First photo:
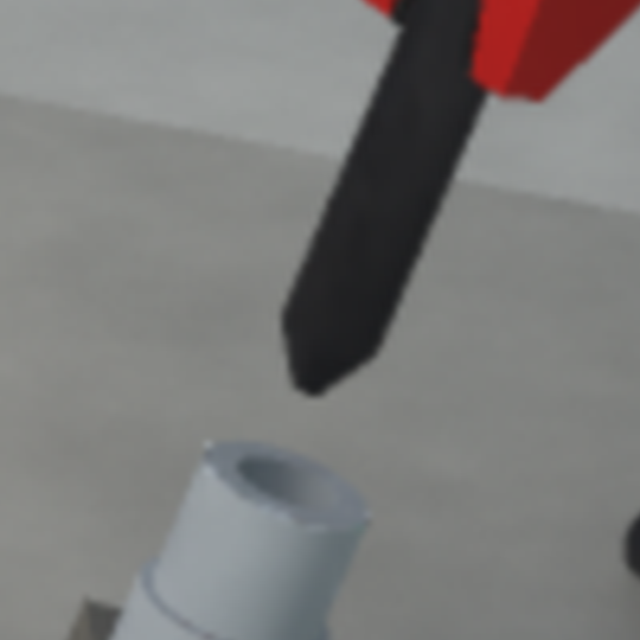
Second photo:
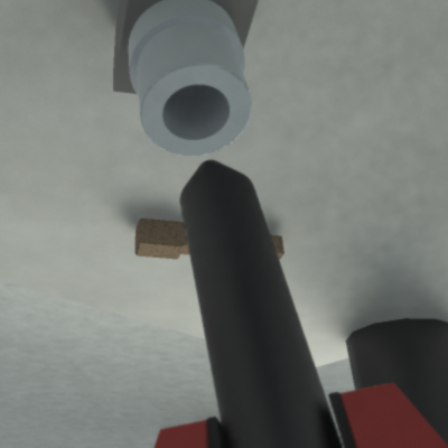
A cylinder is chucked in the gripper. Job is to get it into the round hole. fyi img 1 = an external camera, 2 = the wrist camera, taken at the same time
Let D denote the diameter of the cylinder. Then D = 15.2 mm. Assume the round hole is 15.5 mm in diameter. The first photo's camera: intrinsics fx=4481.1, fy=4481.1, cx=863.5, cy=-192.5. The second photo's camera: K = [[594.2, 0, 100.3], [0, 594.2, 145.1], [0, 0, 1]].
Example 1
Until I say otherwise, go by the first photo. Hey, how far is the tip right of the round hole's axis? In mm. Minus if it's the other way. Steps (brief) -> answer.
Tip at (306, 388), round hole at (288, 483)
Gap along the axis ≈ 15.4 mm
Pushed straight in, it lands at (266, 482)
Its miss has a component of 20.1 px left
Scale that way ≈ 6.93 px/mm
Offset = 20.1 / 6.93 = 2.9 mm
Final answer: -2.9

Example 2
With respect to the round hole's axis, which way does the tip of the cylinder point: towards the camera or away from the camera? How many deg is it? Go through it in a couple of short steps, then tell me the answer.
If it were straight, the cylinder would be seen about 70° from end-on
It's seen about 68° from end-on
Its back end leans 70 - 68 = 2° towards the camera, so its tip points away from the camera
Final answer: away, 2°

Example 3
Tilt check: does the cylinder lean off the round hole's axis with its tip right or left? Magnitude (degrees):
0°

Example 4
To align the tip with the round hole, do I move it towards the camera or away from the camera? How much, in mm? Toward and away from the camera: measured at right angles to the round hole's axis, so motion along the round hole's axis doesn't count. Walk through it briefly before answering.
The first photo: tip at (306, 388), round hole at (288, 483)
The second photo: tip at (209, 168), round hole at (195, 113)
Let g be the gap along the axis, d the offset away from the first photo's camera, and s the offset to the right in the first photo
s ≈ -2.9 mm
In the first photo it looks 13.4 mm out along the axis: 0.93 g + 0.36 d = 13.4
In the second photo it looks 0.5 mm across the axis (right is positive): -0.78 d + 0.63 s = 0.5
Solving: g = 15.6 mm, d = -3.0 mm
Final answer: away, 3.0 mm
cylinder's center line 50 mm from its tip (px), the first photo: (435, 81)
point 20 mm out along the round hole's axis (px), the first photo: (339, 361)
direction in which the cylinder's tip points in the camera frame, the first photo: [-0.39, 0.89, 0.22]
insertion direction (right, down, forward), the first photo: [-0.39, 0.90, 0.18]
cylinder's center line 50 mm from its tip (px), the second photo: (266, 385)
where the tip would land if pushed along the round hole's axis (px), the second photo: (200, 126)
